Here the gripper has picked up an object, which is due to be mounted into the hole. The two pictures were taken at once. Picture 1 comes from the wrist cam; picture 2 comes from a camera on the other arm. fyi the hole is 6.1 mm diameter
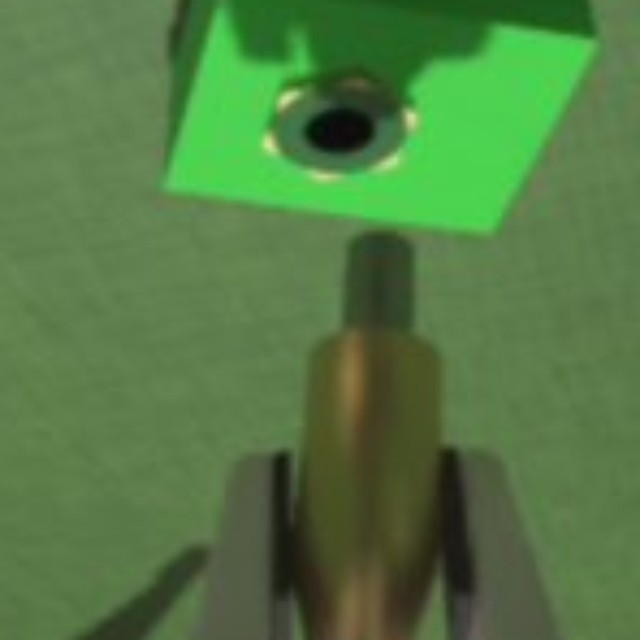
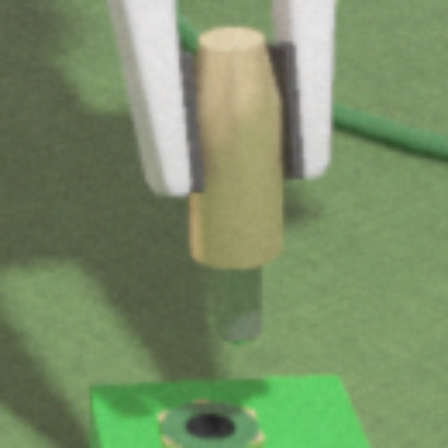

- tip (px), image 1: x=381, y=242
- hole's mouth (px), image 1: x=339, y=131
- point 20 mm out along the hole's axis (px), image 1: x=346, y=336
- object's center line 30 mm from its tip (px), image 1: x=361, y=602
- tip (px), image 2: x=238, y=335
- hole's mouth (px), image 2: x=210, y=427
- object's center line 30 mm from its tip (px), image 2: x=232, y=82
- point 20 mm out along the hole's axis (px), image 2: x=217, y=270
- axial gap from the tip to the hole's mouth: 11.4 mm
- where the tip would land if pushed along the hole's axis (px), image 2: x=233, y=423
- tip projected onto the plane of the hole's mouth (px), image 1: x=374, y=130

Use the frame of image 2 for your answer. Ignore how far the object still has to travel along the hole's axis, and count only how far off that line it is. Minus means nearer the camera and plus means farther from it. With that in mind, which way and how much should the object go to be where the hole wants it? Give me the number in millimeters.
-1.2 mm

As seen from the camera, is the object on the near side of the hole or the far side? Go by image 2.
far

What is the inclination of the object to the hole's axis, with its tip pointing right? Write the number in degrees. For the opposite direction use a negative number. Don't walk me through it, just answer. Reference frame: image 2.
4

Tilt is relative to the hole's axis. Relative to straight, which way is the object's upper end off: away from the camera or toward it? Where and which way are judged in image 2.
Its upper end is off toward the camera.

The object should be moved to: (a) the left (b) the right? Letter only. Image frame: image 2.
a

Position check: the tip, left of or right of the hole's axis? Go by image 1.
right

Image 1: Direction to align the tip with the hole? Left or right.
left
